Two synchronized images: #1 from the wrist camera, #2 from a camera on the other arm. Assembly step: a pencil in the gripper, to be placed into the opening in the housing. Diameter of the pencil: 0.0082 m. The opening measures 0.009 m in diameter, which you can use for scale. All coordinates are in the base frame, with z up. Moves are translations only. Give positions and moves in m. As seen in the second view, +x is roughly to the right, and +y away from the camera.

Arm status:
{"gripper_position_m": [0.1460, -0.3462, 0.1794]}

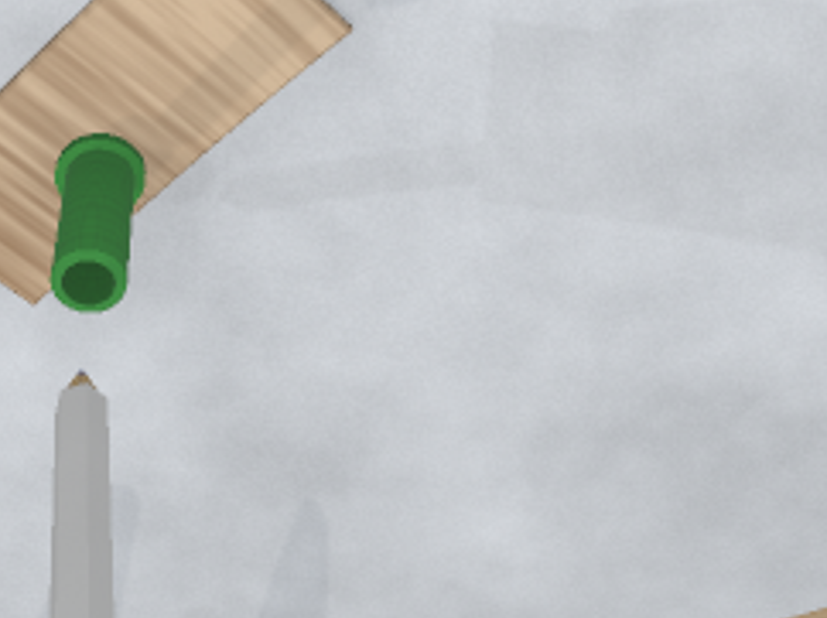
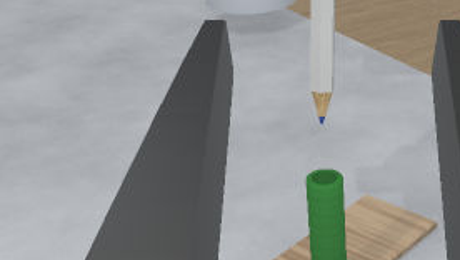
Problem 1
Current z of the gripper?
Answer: 0.1794
